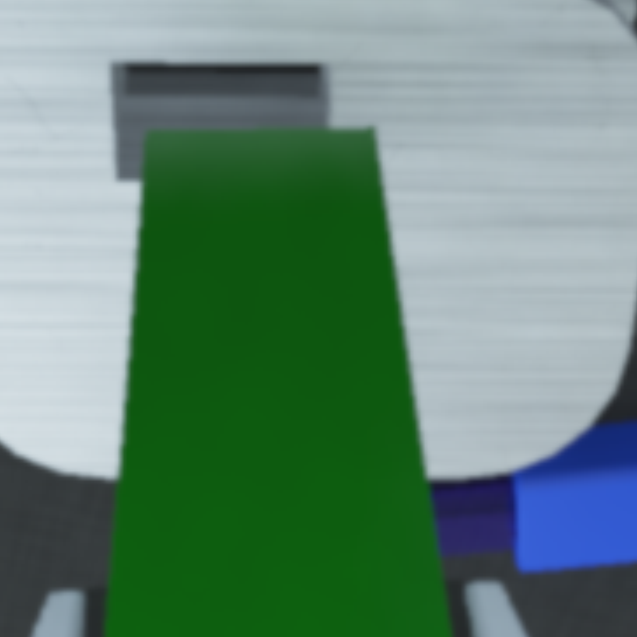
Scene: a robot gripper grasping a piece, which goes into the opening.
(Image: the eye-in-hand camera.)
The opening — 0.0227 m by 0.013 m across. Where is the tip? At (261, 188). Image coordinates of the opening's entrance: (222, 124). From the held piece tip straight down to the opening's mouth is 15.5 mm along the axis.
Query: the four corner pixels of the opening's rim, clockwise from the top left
(109, 61), (333, 63), (329, 184), (115, 182)

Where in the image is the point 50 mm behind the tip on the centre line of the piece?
(271, 478)

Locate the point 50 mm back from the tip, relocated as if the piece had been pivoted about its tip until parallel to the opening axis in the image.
(271, 478)

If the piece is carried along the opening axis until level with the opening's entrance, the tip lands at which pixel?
(259, 122)

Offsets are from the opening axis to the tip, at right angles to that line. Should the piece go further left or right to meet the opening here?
left

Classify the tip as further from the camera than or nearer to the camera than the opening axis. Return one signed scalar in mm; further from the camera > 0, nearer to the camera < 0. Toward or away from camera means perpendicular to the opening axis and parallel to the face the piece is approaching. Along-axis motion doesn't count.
-0.1

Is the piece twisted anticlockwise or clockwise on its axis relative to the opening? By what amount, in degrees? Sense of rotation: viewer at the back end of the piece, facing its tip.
anticlockwise, 1 degree

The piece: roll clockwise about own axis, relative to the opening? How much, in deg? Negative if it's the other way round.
-1
